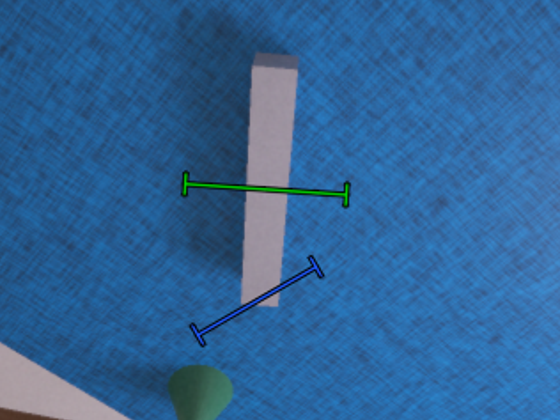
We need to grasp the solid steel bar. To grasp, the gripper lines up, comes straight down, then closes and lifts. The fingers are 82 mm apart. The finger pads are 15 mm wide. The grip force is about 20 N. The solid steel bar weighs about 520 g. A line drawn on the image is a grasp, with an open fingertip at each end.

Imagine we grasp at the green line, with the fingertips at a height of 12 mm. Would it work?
Yes.
